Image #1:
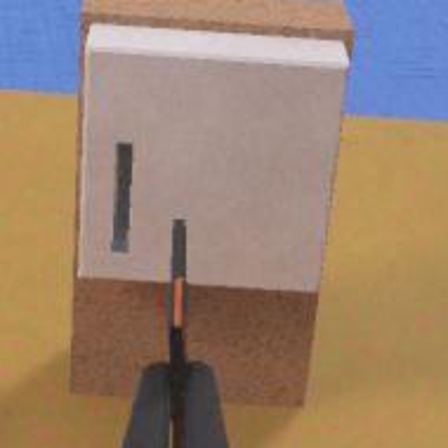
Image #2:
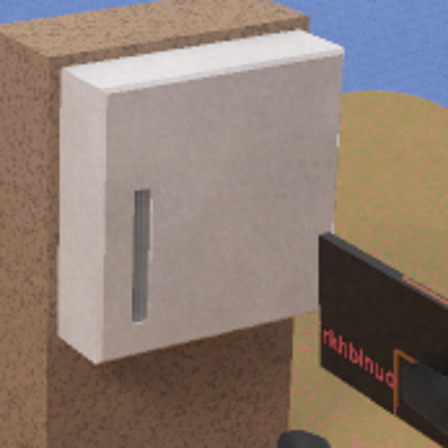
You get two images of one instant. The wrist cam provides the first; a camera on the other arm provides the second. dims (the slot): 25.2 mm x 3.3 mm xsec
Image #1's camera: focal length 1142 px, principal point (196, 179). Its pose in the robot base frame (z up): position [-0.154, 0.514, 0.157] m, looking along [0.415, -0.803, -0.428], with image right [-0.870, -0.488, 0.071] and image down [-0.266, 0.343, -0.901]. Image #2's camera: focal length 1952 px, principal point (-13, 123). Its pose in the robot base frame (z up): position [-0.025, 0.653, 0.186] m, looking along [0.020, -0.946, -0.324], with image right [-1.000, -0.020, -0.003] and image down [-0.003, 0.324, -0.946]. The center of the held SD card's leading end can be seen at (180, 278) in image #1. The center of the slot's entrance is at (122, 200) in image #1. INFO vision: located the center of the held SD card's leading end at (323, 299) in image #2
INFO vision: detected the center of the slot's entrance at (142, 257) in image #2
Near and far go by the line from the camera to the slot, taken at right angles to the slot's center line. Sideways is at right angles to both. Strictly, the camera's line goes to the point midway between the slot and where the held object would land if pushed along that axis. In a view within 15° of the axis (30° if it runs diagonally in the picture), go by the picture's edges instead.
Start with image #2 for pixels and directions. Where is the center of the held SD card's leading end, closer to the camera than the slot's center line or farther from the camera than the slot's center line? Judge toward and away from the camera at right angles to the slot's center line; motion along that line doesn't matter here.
Farther
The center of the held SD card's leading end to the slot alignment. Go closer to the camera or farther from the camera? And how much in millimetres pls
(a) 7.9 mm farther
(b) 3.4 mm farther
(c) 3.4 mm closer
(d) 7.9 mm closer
d
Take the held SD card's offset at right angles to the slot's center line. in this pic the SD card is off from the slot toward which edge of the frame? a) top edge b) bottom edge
a
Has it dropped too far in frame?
No
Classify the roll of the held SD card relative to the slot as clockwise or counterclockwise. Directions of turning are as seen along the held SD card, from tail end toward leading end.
Counterclockwise
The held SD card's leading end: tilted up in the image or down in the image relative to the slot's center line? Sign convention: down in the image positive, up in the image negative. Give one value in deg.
-1
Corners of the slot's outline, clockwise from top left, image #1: (116, 143), (133, 144), (127, 254), (111, 253)
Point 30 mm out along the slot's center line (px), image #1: (111, 274)
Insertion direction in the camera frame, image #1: [0.01, -0.43, 0.90]
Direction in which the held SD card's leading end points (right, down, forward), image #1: [0.00, -0.45, 0.89]
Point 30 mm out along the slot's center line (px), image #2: (239, 319)
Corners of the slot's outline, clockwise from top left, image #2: (135, 192), (151, 188), (148, 320), (132, 324)
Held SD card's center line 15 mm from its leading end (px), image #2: (382, 335)
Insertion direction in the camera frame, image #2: [-0.46, -0.29, 0.84]
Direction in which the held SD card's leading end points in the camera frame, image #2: [-0.47, -0.31, 0.83]
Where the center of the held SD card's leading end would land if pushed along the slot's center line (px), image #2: (201, 227)
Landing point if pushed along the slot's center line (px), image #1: (184, 189)
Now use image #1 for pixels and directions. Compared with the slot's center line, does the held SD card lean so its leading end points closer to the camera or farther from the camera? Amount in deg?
1 degree closer
